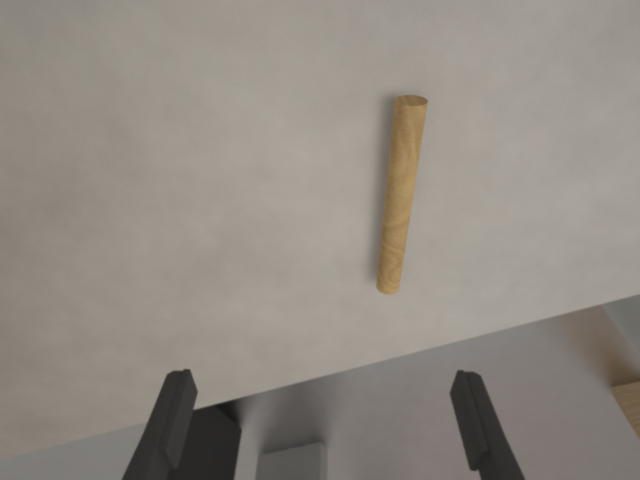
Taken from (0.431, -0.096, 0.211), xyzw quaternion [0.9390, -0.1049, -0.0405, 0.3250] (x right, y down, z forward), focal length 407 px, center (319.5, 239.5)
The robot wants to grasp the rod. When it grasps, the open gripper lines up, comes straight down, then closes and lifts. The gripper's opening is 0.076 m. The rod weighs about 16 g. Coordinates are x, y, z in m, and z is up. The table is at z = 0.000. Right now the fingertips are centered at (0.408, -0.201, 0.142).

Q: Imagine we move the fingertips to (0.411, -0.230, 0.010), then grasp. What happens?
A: A finger hits the rod on the way in.
